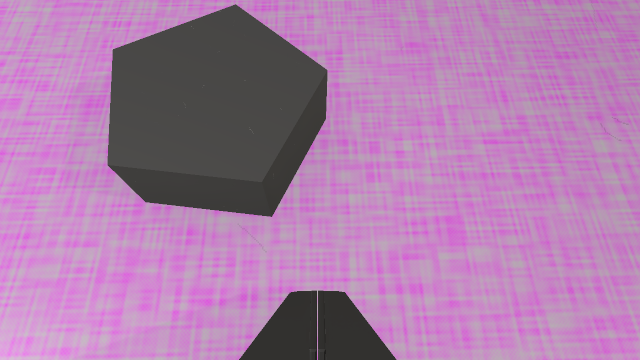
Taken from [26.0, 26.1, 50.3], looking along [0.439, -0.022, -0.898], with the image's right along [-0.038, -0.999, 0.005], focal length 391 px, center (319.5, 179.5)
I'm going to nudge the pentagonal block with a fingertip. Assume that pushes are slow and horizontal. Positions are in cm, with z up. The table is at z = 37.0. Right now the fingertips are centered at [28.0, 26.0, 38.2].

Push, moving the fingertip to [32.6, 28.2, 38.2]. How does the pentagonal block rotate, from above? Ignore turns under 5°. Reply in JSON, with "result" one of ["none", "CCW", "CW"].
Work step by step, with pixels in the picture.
The push goes from [317, 296] to [248, 166].
In the picture, it goes mostly up.
The center of mass is at [219, 113]. Projected to the push's height, it's at [221, 117].
The push's line passes through the center of mass.
Pushing up, through the center of mass, slides it with almost no turn.
Answer: {"result": "none"}

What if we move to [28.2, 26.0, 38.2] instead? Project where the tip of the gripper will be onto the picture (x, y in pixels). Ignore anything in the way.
[317, 288]

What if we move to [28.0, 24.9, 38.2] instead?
[355, 294]

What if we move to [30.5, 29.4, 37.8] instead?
[214, 226]

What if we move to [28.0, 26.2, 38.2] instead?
[309, 296]
